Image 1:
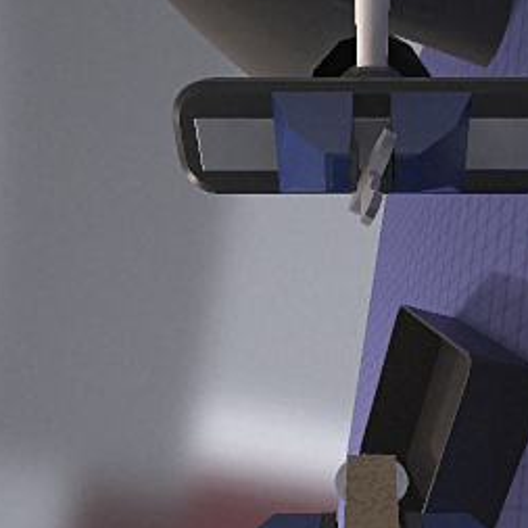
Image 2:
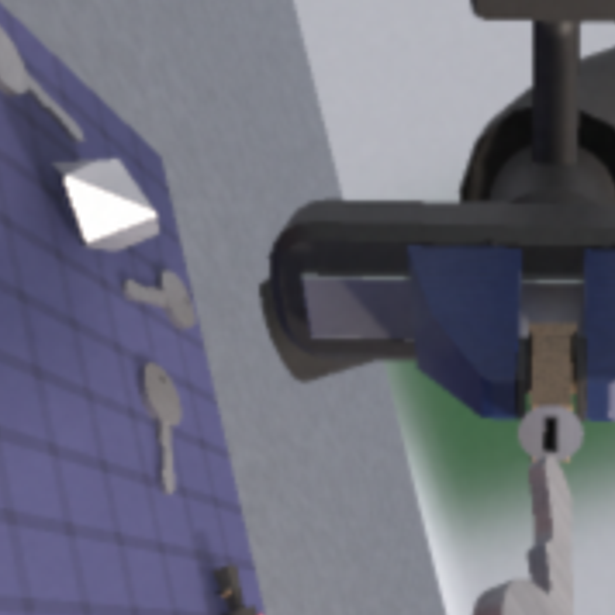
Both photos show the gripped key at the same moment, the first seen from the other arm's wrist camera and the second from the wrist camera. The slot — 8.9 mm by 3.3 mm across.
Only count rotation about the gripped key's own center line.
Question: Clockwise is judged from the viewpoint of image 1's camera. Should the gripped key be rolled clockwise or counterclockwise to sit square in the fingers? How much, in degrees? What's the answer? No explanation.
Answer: Counterclockwise, 28°
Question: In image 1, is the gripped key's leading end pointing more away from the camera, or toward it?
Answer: Toward
